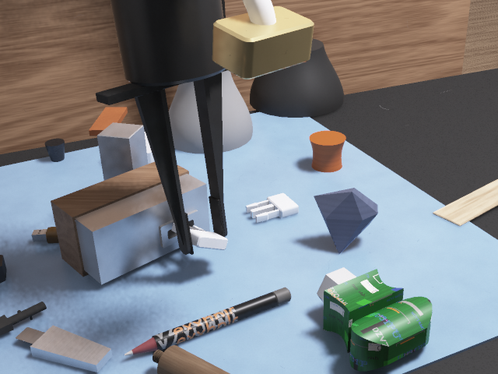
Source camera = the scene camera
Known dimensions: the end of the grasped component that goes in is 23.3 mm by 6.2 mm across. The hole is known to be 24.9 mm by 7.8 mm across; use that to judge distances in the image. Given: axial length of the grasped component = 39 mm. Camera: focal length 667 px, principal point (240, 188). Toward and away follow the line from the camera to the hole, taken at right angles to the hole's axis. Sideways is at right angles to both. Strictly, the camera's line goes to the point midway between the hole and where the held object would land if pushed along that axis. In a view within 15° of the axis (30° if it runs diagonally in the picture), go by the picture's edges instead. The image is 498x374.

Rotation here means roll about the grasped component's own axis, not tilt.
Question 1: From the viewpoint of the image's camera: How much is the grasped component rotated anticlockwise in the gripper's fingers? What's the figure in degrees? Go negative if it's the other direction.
-28
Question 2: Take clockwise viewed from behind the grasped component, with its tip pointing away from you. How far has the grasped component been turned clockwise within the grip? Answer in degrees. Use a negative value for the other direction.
28
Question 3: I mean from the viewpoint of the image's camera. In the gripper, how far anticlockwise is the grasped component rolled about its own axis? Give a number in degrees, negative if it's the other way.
-28
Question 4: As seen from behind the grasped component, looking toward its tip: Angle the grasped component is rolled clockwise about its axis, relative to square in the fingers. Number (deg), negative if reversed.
28
